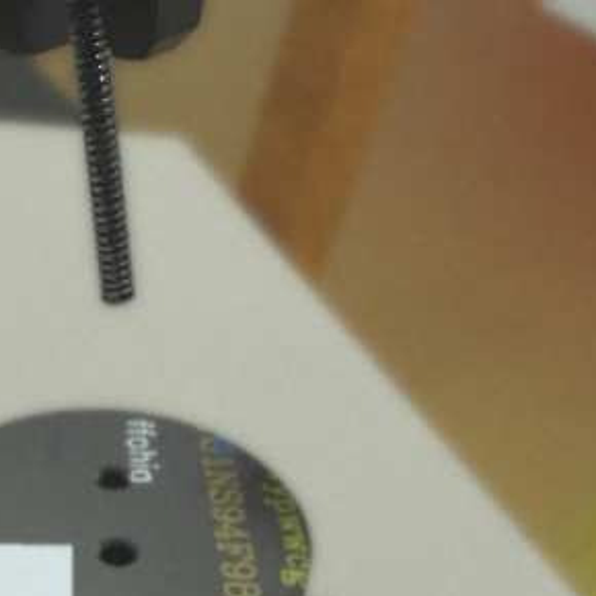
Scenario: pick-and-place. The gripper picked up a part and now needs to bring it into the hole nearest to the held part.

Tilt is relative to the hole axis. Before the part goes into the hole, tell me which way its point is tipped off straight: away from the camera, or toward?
Toward
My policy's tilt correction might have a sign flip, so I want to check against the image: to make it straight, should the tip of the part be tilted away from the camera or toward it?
The tip should be tilted away from the camera.
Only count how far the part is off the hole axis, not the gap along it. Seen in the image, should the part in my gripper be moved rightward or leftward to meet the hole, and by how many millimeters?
Rightward, 1 mm
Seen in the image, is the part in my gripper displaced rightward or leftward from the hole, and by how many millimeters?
Leftward, 1 mm
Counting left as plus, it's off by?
1 mm
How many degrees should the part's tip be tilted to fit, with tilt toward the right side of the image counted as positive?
-9°
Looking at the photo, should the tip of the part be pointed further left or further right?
It should be pointed further left.
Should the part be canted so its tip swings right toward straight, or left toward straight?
Left
